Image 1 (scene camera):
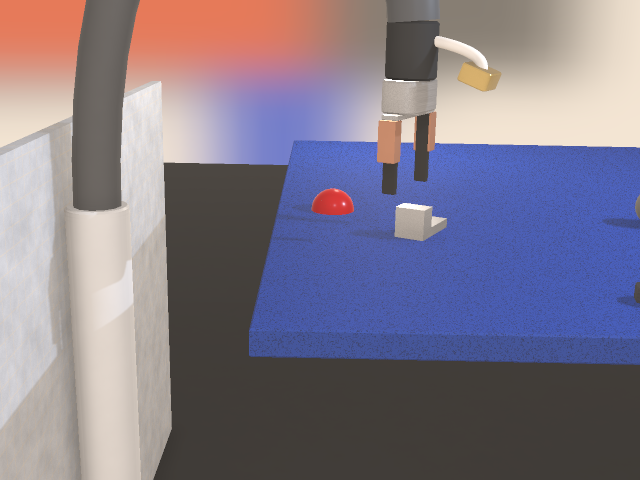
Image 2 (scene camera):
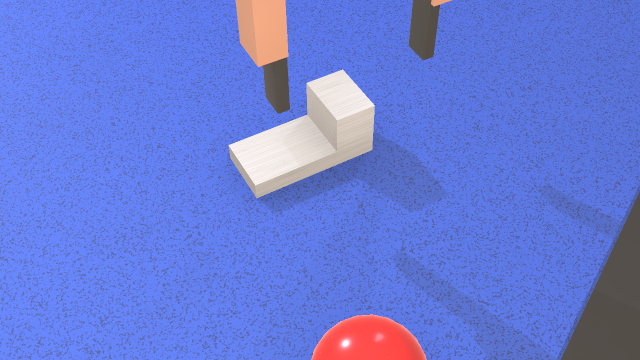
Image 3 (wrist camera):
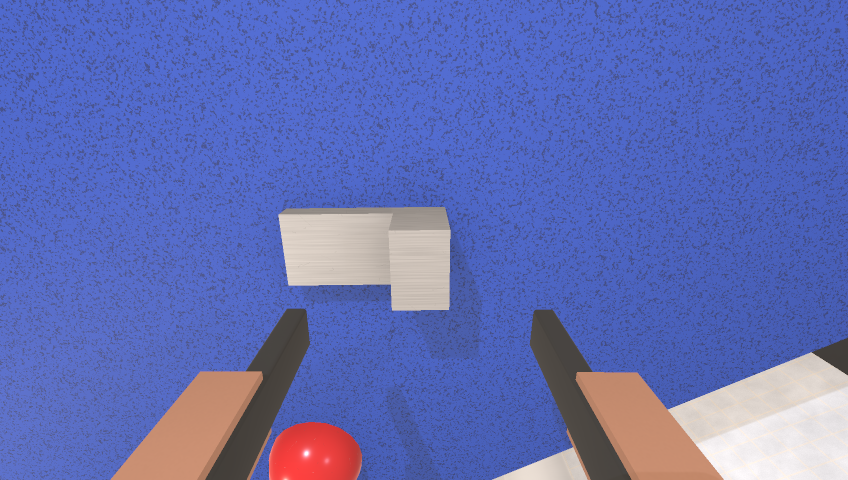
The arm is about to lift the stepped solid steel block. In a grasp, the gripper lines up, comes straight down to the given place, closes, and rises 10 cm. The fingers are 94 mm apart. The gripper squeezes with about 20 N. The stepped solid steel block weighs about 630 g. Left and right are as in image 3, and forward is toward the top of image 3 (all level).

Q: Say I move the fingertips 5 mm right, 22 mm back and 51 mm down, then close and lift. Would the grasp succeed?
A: No

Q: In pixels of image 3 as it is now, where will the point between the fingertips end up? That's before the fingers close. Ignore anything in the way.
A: (429, 310)

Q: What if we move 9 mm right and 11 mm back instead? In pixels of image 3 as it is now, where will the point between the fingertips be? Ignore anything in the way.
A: (442, 349)
